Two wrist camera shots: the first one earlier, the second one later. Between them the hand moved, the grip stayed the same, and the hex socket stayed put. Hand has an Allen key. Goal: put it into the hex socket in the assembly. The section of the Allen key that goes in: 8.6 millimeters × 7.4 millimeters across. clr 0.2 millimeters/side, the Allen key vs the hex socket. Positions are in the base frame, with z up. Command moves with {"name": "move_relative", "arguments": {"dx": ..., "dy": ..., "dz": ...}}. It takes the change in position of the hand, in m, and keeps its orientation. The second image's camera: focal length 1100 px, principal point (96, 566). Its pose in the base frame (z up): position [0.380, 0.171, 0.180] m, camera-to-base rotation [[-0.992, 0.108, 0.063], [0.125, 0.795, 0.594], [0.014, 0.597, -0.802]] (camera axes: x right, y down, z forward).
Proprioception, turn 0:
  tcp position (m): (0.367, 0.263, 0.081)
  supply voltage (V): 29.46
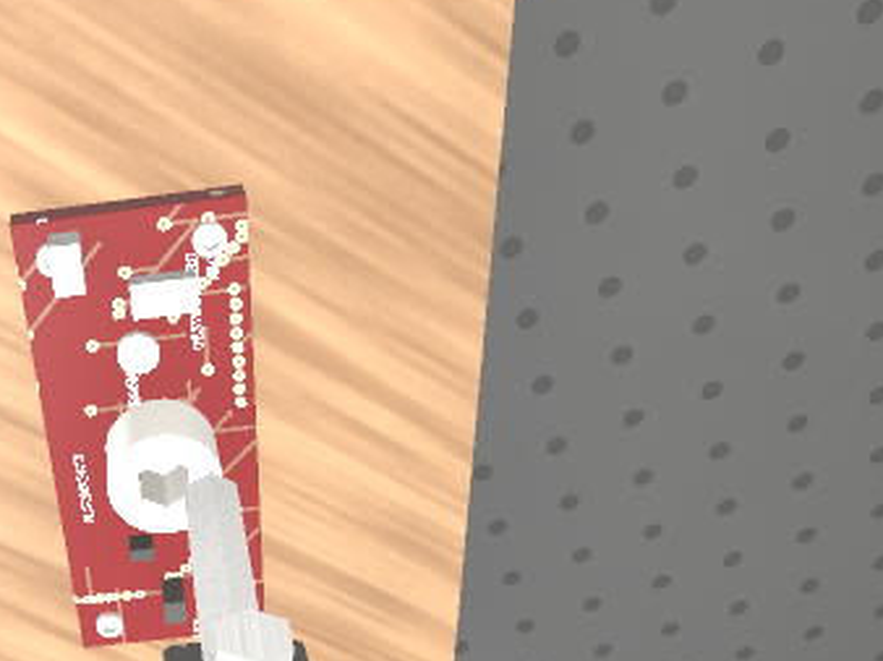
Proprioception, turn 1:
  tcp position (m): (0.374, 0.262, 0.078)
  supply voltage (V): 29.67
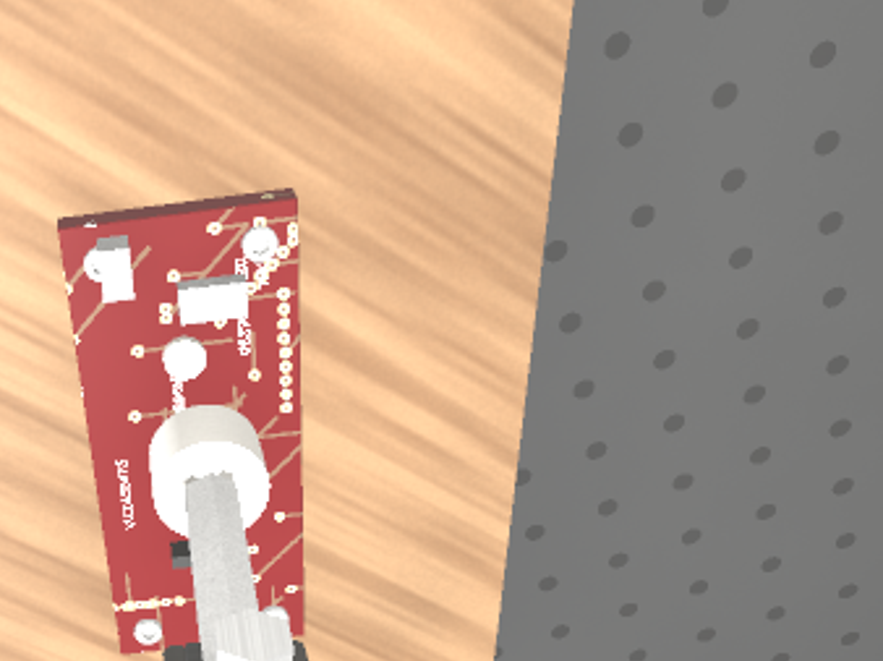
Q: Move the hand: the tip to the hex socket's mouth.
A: {"name": "move_relative", "arguments": {"dx": 0.000, "dy": 0.001, "dz": -0.003}}
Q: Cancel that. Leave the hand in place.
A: {"name": "move_relative", "arguments": {"dx": 0.000, "dy": 0.000, "dz": 0.000}}
